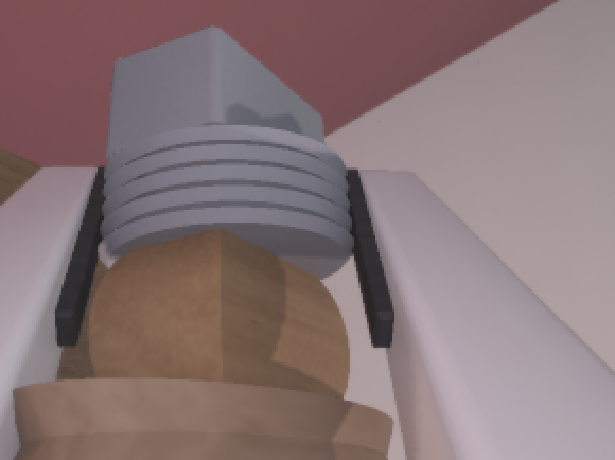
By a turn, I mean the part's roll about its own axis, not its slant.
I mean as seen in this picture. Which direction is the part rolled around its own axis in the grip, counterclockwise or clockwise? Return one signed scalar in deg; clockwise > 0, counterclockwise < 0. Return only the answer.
-32
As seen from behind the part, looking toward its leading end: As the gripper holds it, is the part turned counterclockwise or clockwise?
Counterclockwise
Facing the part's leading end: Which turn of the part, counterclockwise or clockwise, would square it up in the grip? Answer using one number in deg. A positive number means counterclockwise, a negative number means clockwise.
+32
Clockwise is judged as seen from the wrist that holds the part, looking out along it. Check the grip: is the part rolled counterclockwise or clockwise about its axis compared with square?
Counterclockwise
